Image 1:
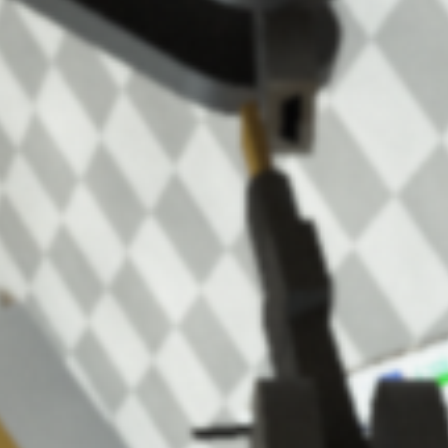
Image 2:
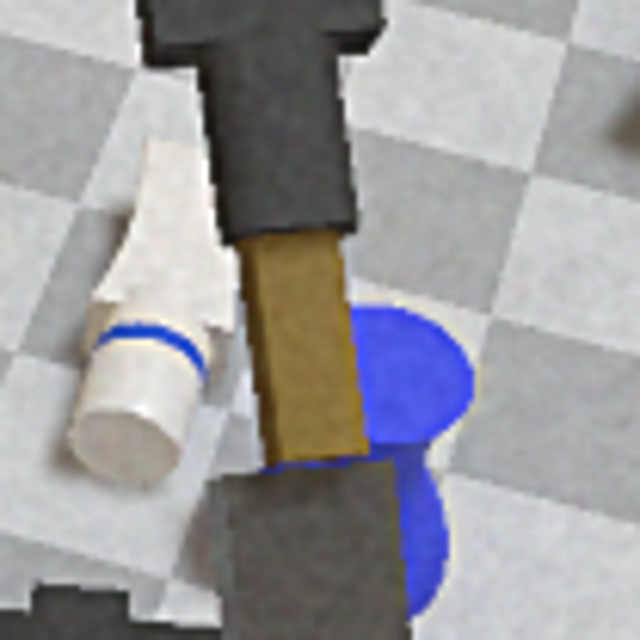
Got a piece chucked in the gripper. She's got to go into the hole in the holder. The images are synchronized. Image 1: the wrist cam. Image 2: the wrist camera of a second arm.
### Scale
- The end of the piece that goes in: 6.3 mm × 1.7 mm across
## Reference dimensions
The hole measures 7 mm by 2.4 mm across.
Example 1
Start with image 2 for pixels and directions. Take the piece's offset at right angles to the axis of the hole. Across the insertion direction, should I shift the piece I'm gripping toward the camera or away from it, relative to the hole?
I should shift it away from the camera.
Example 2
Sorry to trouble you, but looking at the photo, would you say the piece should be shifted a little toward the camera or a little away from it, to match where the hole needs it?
away
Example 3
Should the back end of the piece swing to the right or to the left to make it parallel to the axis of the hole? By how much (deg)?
right, 2.0°
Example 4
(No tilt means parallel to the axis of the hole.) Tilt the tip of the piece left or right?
Left
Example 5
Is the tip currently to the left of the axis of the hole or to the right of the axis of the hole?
right
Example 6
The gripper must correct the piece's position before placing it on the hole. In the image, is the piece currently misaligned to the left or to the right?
To the right
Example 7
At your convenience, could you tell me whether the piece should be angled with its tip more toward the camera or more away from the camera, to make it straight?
Away
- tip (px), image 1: (247, 122)
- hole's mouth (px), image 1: (290, 119)
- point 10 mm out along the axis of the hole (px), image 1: (296, 179)
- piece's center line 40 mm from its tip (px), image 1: (317, 388)
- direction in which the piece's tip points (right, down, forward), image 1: [-0.13, -0.69, 0.72]
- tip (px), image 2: (319, 459)
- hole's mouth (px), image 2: (298, 469)
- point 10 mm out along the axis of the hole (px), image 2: (282, 298)
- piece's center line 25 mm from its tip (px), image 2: (262, 33)
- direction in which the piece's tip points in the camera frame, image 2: [0.12, 0.99, -0.10]
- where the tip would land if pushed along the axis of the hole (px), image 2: (320, 464)
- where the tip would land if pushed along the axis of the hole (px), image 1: (247, 120)
